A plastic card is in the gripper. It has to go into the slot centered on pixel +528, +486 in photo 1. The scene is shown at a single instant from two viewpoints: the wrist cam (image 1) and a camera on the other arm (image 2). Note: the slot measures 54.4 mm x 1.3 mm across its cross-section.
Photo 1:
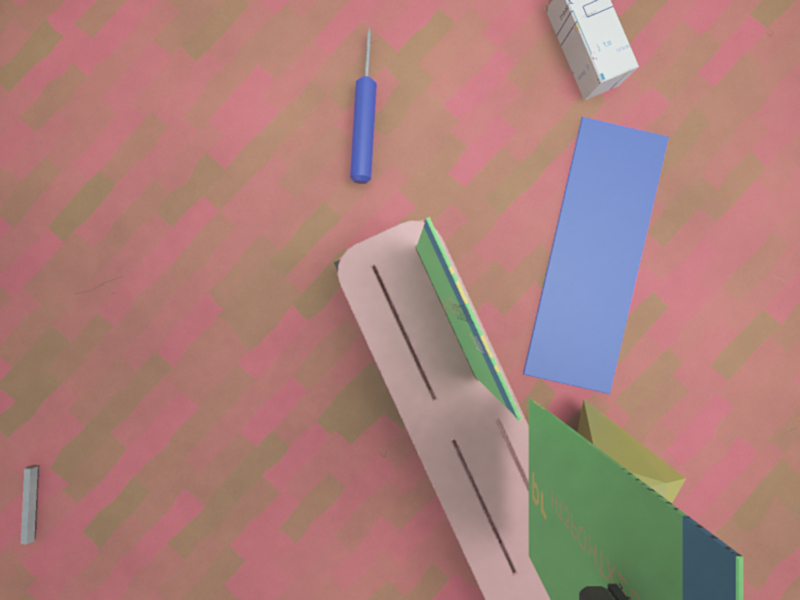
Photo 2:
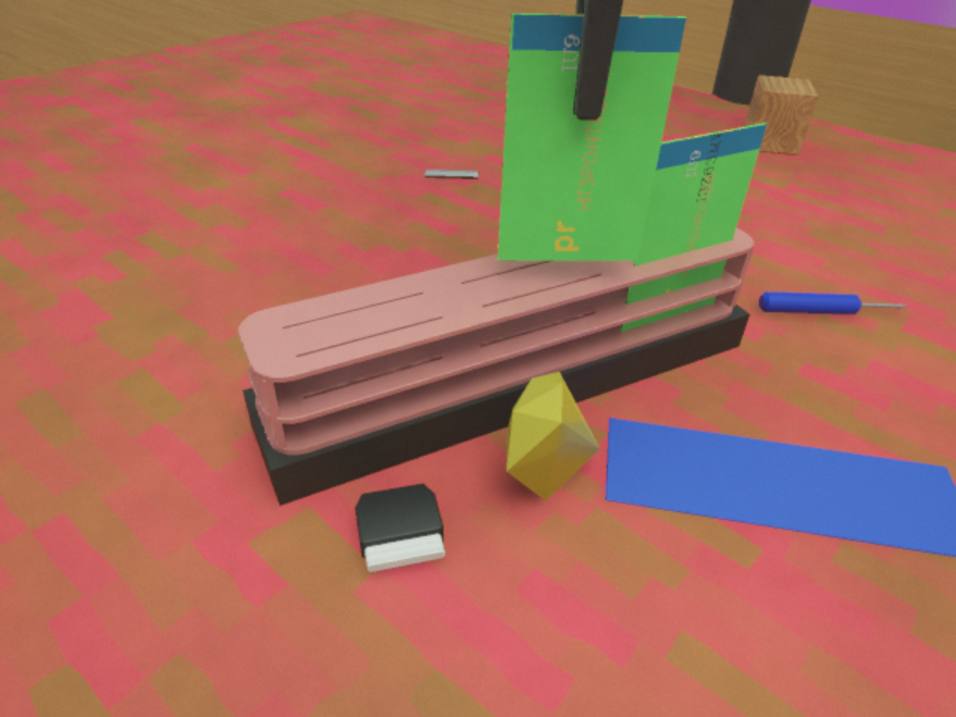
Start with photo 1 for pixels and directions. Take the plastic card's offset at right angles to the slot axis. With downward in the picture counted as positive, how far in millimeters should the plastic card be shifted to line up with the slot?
+9 mm
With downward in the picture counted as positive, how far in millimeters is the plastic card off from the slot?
-9 mm
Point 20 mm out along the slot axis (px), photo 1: x=548, y=515
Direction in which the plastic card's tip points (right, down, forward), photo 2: [-0.02, 0.78, 0.62]
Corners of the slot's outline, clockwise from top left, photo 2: x=483, y=304, x=598, y=273, x=599, y=275, x=485, y=305
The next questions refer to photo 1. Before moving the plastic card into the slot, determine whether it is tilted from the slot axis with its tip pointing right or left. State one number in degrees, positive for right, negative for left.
0
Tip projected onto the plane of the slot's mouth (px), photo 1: x=519, y=463
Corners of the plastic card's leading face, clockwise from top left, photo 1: x=528, y=402, x=531, y=402, x=531, y=551, x=528, y=551
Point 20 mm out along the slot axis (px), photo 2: x=548, y=243
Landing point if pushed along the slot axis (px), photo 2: x=564, y=284
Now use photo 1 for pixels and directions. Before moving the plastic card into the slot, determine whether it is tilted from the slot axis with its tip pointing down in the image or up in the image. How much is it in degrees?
0 deg
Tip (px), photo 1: x=529, y=476
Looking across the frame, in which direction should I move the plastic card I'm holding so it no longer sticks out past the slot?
To the right.
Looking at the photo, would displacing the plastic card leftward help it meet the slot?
No
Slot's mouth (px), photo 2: x=543, y=289
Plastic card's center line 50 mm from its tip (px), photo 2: x=584, y=131
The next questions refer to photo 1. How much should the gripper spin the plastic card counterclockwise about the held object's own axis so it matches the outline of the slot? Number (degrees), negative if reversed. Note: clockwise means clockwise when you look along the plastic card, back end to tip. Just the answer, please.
+25
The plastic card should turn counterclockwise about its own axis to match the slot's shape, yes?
Yes
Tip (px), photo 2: x=567, y=260
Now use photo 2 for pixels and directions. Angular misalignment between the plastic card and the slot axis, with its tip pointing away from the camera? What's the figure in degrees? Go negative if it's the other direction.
0
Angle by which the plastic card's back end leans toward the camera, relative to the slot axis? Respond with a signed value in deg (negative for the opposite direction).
0
